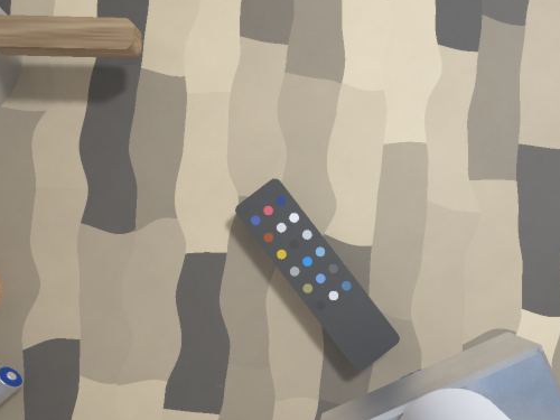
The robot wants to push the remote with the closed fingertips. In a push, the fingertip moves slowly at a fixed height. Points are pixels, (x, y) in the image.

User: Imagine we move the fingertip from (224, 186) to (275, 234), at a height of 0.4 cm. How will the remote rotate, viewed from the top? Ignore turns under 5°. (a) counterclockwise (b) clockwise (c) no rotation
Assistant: c
